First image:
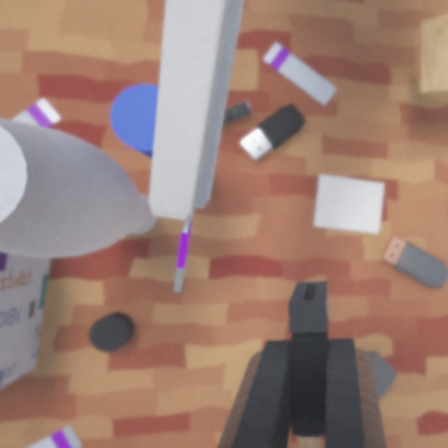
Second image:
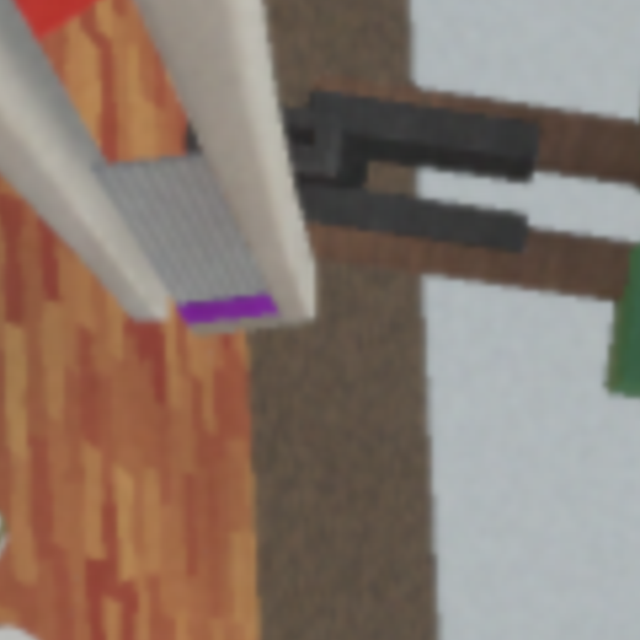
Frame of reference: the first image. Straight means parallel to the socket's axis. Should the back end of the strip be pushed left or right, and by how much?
Left, 10°
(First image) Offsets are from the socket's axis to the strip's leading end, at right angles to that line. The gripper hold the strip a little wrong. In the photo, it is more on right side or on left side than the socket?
Left side
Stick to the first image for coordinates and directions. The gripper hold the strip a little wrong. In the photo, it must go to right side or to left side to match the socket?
Right side
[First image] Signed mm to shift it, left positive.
-23 mm
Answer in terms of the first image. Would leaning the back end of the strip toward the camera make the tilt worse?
Yes
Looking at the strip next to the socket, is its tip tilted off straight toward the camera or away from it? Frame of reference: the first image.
Its tip is tilted off away from the camera.
